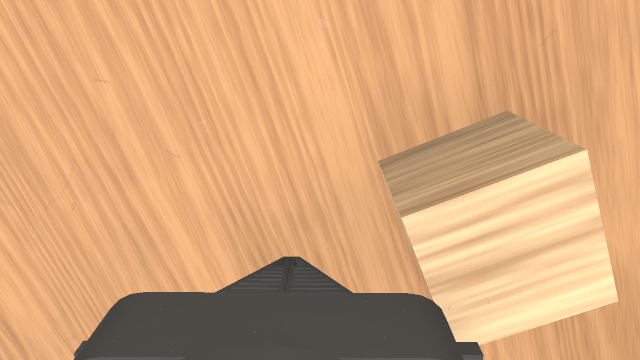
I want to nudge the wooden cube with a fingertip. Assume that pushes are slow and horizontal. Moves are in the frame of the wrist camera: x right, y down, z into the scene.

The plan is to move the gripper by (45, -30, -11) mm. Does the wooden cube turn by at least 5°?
Yes.

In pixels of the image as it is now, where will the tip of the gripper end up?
(413, 191)

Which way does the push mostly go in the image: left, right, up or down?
right

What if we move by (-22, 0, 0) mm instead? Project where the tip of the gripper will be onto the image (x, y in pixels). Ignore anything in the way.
(234, 267)

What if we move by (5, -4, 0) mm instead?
(305, 257)
